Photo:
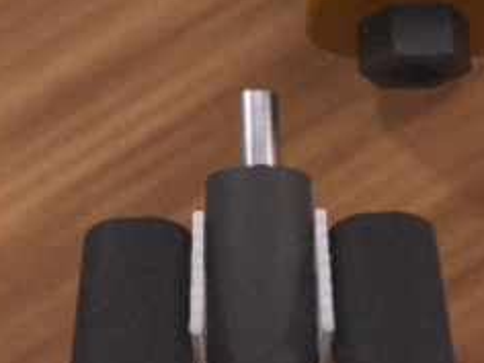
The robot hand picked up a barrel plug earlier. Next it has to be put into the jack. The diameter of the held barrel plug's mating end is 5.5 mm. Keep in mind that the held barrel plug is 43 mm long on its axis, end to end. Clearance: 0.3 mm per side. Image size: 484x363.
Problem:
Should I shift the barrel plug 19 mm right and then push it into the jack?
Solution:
No. Swing the barrel plug's tail end 6 degrees farther from the camera, pivoting on its tip. Then make that move, and push it straight in.

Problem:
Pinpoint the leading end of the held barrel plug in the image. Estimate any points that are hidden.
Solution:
[255, 93]

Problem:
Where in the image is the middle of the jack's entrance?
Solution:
[415, 74]

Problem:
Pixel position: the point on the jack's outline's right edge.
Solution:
[442, 73]

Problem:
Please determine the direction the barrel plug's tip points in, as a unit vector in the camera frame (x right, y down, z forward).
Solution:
[-0.03, -0.97, 0.25]

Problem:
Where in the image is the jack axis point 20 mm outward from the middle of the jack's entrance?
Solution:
[423, 243]

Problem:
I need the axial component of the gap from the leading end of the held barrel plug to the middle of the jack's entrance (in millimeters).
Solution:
2 mm

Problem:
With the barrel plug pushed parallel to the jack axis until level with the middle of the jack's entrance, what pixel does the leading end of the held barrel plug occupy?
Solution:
[255, 80]

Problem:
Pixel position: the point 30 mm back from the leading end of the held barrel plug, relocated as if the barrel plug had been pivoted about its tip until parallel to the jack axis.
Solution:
[261, 349]
